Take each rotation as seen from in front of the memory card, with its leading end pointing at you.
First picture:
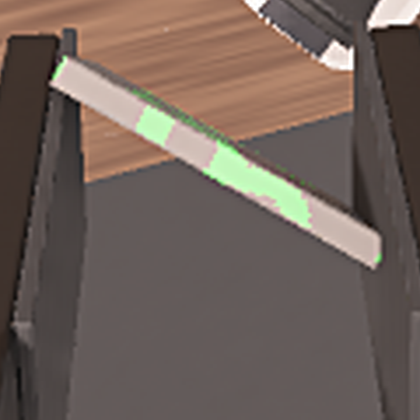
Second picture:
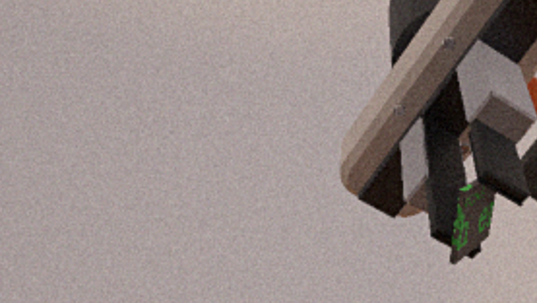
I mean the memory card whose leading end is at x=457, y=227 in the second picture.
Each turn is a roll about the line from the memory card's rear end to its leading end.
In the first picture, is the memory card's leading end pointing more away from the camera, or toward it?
away
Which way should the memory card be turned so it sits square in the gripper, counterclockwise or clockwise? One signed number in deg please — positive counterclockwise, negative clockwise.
-29.9
